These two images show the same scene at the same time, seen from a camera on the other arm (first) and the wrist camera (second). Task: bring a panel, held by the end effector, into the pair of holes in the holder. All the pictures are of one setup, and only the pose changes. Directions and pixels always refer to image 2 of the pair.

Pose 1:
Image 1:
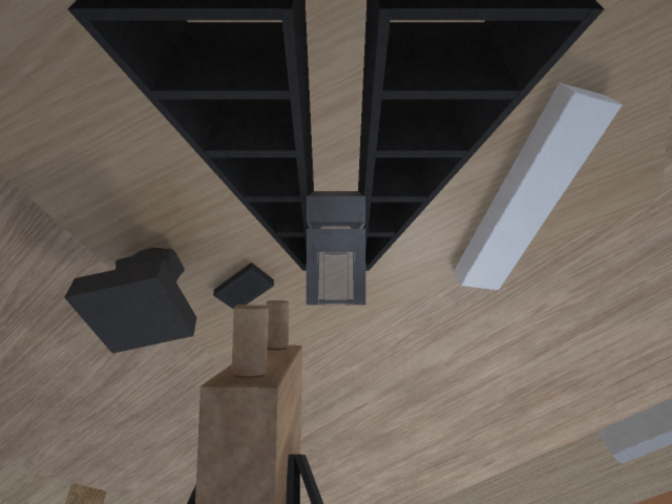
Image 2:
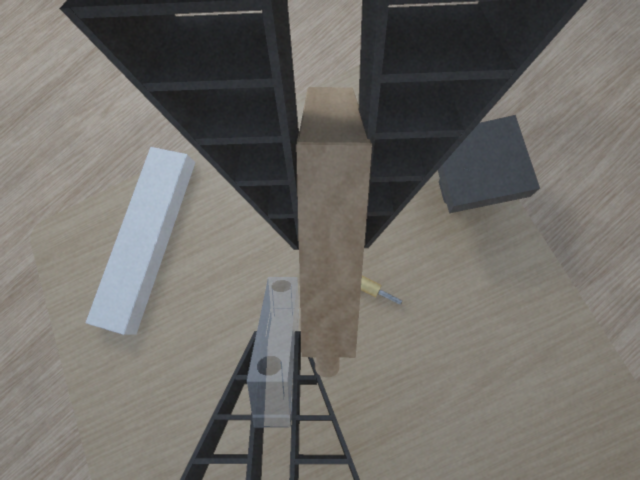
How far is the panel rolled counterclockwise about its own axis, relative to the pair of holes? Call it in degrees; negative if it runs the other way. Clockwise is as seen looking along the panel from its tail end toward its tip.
0

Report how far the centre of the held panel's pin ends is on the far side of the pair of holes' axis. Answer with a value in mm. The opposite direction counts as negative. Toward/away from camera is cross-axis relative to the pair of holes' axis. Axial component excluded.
-3.0

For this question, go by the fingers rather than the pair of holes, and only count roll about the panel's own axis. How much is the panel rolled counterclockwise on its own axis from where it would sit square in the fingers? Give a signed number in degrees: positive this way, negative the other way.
0

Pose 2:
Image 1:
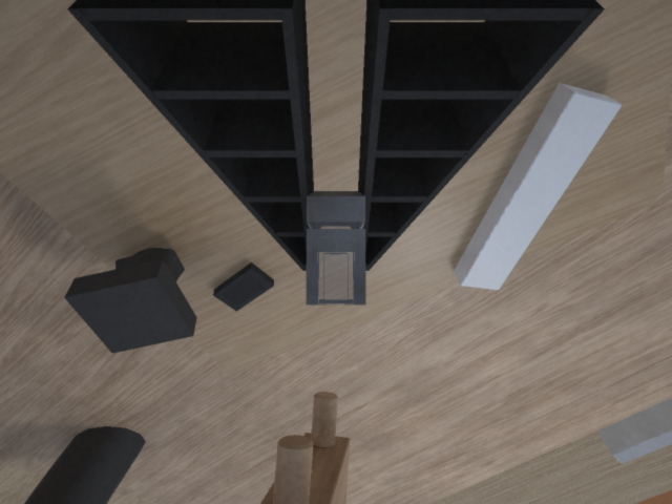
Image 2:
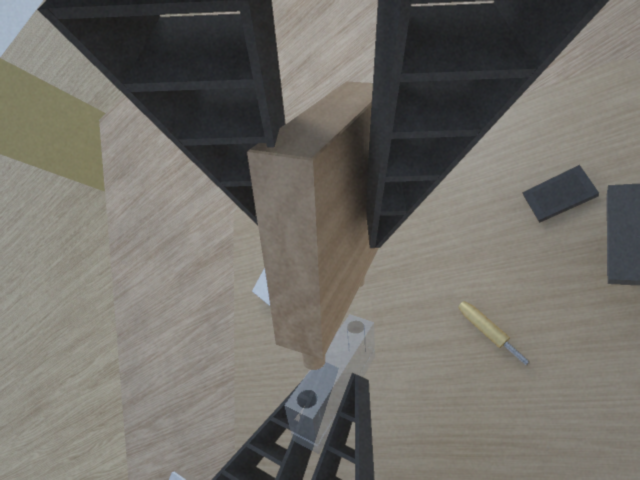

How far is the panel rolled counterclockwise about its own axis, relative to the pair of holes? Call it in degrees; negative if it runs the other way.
8

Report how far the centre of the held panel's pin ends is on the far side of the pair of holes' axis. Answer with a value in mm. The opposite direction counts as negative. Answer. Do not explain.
-5.6

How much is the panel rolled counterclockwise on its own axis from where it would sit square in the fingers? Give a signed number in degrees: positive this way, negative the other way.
-22

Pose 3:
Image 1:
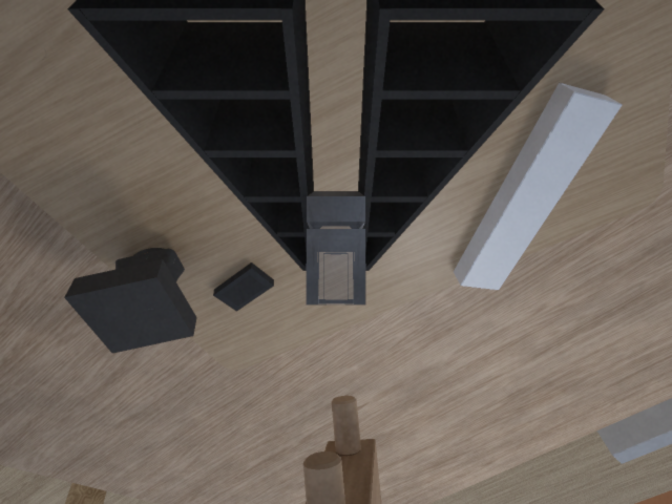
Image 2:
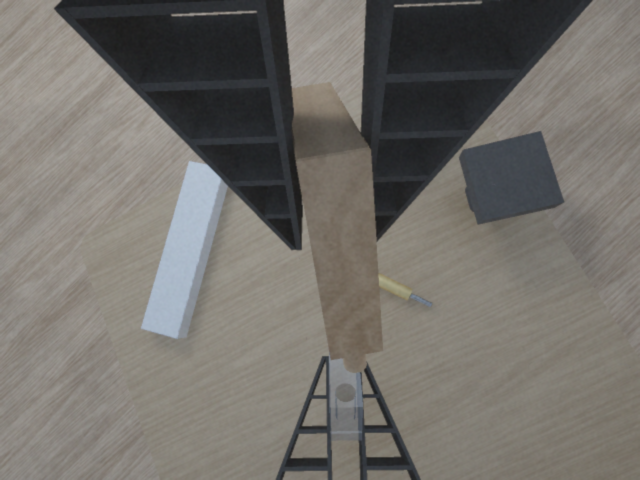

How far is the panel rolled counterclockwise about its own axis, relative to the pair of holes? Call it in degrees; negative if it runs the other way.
7

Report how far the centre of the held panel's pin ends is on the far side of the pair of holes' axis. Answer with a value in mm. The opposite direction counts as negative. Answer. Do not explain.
-9.7

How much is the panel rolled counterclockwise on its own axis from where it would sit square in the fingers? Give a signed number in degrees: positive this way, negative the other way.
7
